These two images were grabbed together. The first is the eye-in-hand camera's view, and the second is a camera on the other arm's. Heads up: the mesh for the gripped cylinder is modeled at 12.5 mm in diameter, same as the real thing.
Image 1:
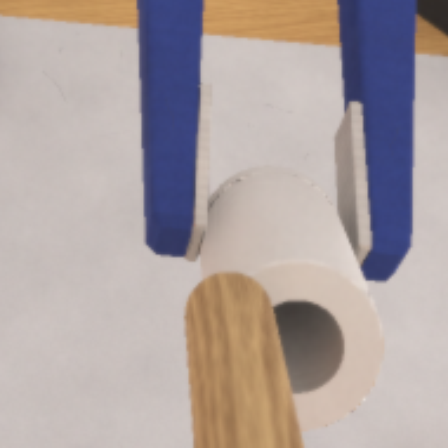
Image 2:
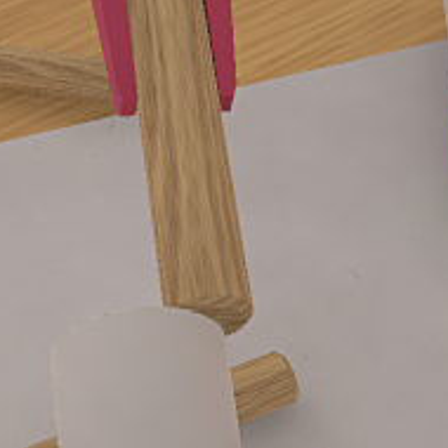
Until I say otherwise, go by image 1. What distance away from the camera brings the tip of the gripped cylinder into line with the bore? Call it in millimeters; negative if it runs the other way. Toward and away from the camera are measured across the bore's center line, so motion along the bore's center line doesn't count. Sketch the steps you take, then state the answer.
Image 1: tip at (228, 311), bore at (297, 346)
Image 2: tip at (210, 324), bore at (137, 345)
Let g be the gap along the axis, d the offset away from image 1's camera, and s the offset to the right in image 1
s ≈ -8.6 mm
In image 1 it looks -6.3 mm out along the axis: 0.5 g + 0.86 d + 0.04 s = -6.3
In image 2 it looks 1.8 mm out along the axis: 0.9 g - 0.4 d + 0.13 s = 1.8
Solving: g = 0.1 mm, d = -7.0 mm
So: 7.0
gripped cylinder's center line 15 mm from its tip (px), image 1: (237, 373)
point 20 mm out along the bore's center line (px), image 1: (320, 437)
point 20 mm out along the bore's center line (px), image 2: (123, 224)
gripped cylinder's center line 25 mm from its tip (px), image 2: (188, 173)
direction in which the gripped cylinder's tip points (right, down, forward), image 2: [0.11, 0.87, -0.48]
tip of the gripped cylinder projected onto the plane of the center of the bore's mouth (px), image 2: (210, 325)
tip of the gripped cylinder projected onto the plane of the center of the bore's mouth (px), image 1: (228, 310)
